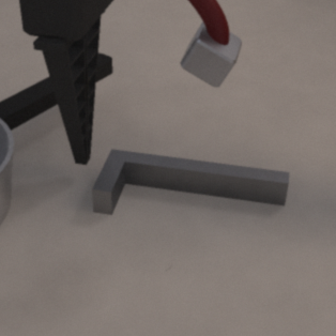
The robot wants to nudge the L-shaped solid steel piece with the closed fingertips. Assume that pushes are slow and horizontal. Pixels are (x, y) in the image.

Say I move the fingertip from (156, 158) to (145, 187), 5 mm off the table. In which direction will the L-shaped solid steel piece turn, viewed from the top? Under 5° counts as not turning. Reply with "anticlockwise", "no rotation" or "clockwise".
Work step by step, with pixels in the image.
In the image, it goes mostly down.
The center of mass is at (177, 179). Projected to the push's height, it's at (177, 185).
The push's line passes left of the center of mass.
Pushing down, left of the center of mass, turns it counterclockwise.
Answer: anticlockwise
